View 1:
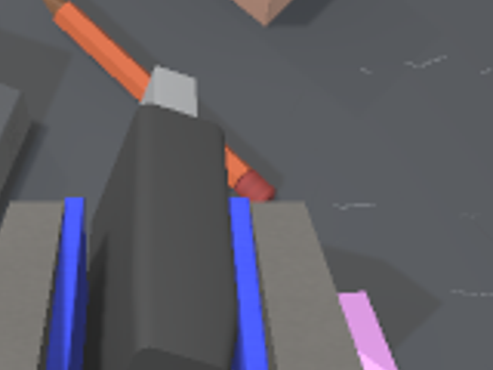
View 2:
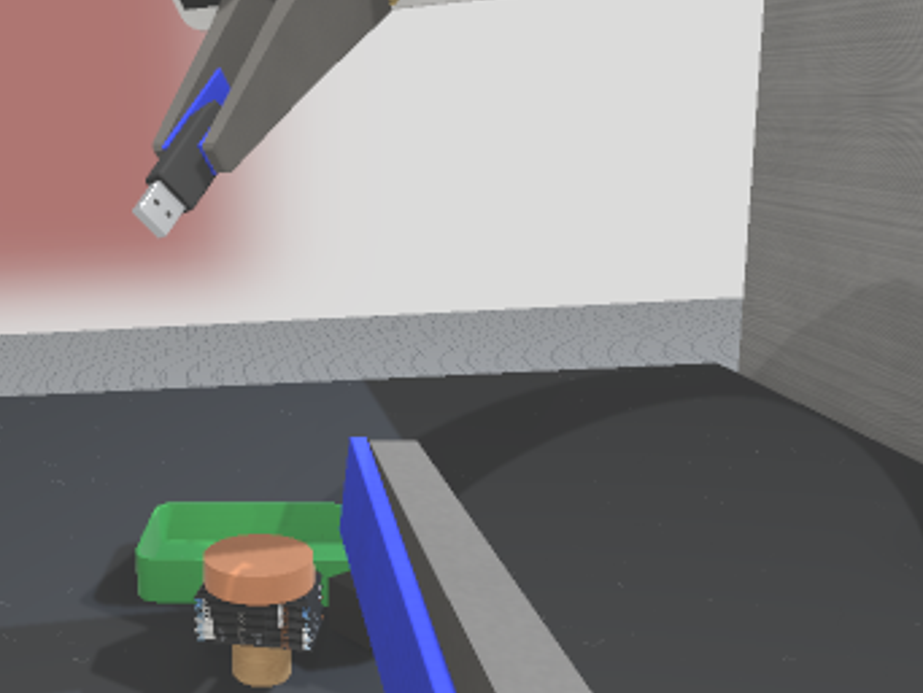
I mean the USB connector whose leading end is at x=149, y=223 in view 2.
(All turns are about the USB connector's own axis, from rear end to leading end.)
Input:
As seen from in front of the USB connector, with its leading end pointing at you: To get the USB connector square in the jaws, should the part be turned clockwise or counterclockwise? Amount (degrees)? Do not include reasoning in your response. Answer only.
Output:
20 degrees clockwise
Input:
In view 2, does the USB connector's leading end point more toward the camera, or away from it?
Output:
toward
